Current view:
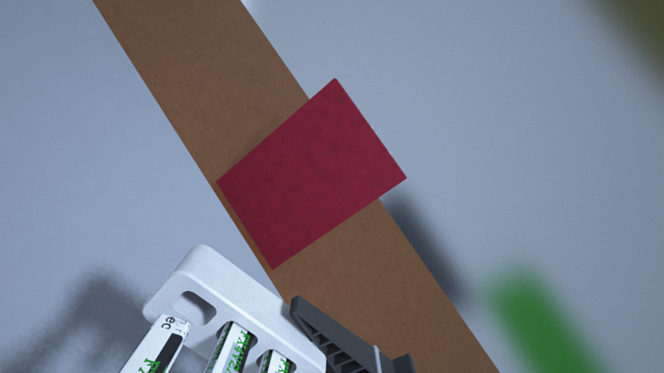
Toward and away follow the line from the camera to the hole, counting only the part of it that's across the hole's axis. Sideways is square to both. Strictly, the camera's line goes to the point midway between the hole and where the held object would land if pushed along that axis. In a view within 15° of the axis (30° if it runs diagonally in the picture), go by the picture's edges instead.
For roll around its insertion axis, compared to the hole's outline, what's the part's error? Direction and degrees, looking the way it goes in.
Counterclockwise 22.8°
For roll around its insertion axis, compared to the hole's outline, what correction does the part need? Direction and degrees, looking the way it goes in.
Clockwise 22.8°
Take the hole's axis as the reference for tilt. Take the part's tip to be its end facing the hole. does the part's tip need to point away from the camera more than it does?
no
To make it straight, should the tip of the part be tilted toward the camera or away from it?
The tip should be tilted 3.2° toward the camera.
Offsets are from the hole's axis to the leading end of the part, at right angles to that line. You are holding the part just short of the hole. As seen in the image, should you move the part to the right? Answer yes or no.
Yes
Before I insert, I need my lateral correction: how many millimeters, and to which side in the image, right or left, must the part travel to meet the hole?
4.2 mm, right
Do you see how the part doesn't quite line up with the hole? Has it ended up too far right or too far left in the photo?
It's ended up too far left.
